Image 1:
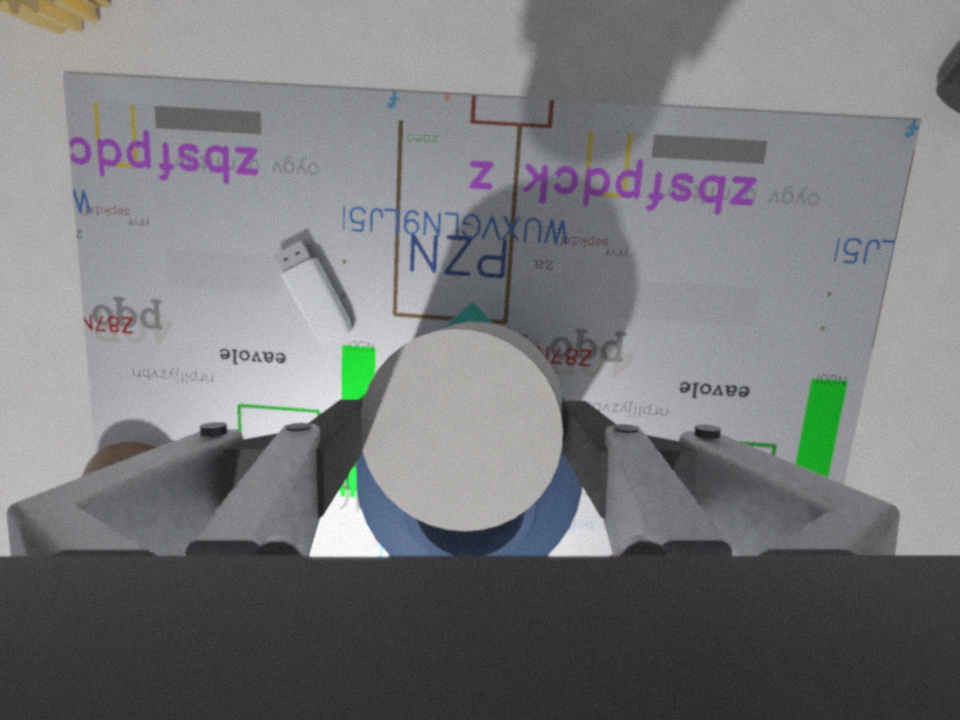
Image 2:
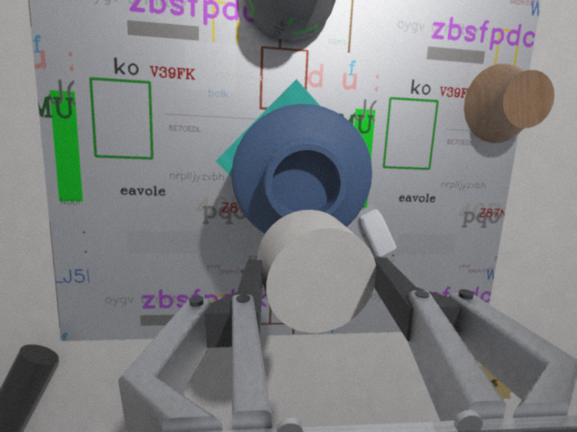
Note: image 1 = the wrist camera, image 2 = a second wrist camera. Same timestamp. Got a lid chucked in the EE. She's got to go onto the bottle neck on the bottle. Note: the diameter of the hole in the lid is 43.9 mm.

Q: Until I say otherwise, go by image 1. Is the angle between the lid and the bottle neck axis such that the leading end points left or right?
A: right

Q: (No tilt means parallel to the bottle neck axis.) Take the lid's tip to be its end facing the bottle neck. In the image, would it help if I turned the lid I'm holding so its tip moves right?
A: No

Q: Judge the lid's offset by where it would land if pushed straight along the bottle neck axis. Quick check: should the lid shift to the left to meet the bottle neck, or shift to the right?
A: It should shift to the left.

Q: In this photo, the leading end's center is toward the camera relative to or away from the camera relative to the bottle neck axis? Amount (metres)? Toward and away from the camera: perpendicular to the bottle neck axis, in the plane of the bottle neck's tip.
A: 0.034 m toward

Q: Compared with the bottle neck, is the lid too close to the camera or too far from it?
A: Too close

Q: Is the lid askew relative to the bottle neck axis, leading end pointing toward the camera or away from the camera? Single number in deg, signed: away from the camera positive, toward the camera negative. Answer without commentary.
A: 1

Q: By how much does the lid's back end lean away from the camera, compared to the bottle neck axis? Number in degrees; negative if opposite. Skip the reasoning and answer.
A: -1
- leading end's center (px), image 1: (476, 407)
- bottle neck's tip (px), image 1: (470, 504)
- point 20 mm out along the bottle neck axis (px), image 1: (471, 532)
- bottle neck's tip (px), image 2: (306, 184)
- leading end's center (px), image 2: (305, 256)
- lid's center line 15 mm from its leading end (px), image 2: (314, 269)
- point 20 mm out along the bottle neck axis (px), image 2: (310, 193)
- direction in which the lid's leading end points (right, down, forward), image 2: [-0.22, -0.28, 0.94]
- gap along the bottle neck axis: 0.012 m
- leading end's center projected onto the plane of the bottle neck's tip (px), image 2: (303, 247)
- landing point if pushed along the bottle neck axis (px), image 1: (475, 398)

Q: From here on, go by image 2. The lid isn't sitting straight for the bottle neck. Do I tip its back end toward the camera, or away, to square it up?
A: Toward
